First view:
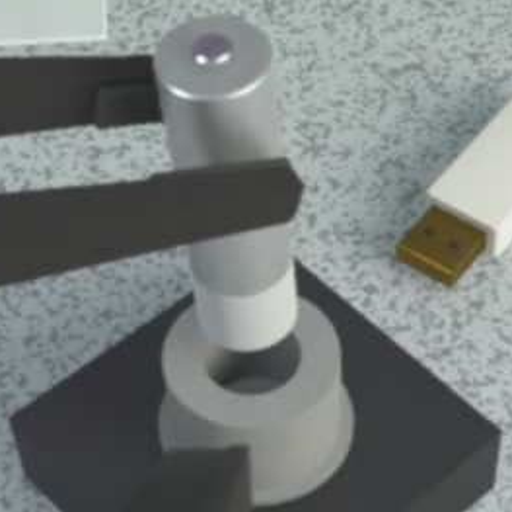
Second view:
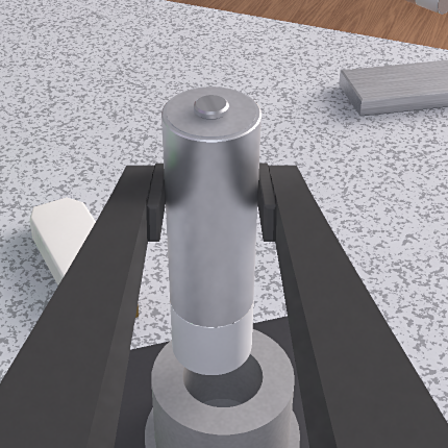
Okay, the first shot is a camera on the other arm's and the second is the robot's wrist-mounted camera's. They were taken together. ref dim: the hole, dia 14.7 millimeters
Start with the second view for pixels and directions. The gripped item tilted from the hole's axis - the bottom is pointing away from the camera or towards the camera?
away
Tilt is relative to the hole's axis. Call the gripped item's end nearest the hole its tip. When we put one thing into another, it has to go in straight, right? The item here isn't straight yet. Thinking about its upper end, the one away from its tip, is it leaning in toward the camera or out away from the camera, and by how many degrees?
In toward the camera, 2 degrees.
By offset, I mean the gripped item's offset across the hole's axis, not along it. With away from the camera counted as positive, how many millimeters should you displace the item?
-0.7 mm
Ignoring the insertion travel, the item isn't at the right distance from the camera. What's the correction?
Bring it closer to the camera.
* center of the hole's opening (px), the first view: (251, 354)
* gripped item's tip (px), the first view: (248, 312)
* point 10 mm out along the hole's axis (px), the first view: (248, 312)
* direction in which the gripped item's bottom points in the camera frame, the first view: [-0.01, 0.55, 0.84]
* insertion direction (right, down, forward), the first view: [-0.05, 0.56, 0.83]
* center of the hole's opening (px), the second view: (222, 375)
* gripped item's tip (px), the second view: (211, 344)
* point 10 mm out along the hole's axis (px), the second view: (223, 336)
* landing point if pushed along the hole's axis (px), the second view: (211, 372)
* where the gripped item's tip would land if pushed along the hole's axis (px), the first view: (250, 343)
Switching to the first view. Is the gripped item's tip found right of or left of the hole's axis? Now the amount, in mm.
left, 0.1 mm
